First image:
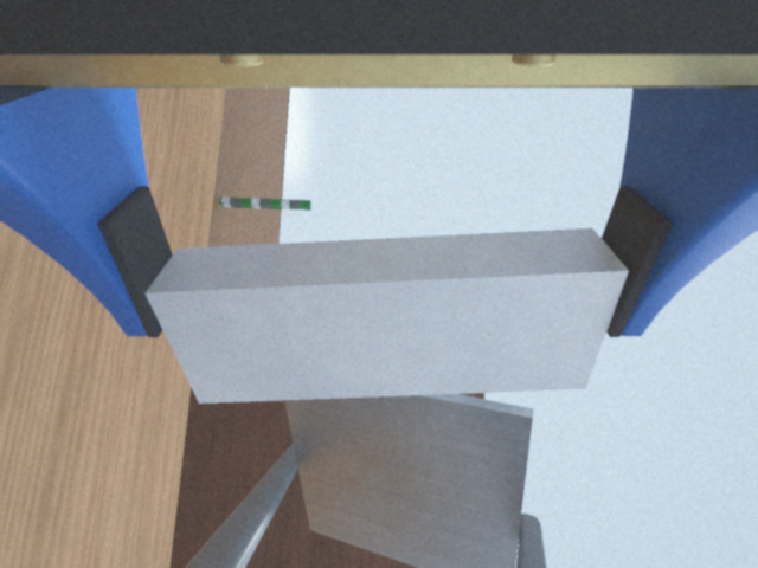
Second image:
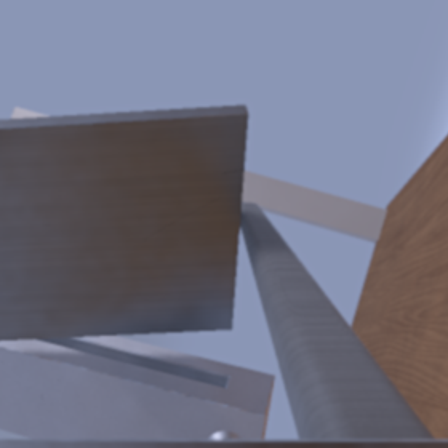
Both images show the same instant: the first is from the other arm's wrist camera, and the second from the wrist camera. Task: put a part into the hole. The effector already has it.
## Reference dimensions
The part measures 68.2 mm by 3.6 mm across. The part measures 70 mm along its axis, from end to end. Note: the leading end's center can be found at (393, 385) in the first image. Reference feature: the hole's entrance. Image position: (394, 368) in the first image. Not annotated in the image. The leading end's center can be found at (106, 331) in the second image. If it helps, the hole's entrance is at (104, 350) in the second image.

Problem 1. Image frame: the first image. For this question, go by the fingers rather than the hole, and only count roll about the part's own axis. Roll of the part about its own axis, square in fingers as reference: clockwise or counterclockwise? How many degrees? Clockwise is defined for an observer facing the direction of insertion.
0°
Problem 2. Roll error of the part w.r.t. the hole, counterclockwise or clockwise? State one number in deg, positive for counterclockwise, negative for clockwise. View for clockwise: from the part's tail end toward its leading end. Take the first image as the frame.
20
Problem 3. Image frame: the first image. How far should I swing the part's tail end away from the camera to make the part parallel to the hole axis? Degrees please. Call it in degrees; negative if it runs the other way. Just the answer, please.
12
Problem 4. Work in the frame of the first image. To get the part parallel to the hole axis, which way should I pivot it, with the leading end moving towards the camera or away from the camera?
towards
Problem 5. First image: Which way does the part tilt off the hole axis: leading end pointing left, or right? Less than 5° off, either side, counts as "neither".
neither
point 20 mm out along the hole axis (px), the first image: (396, 417)
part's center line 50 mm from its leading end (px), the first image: (401, 515)
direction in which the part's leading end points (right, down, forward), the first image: [-0.06, -0.90, -0.42]
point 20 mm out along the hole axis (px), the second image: (105, 292)
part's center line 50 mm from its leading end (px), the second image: (93, 191)
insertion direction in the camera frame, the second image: [-0.01, 0.86, 0.50]
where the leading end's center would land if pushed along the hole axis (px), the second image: (105, 350)
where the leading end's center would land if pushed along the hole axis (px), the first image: (392, 367)
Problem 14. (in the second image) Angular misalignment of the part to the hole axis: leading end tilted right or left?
right
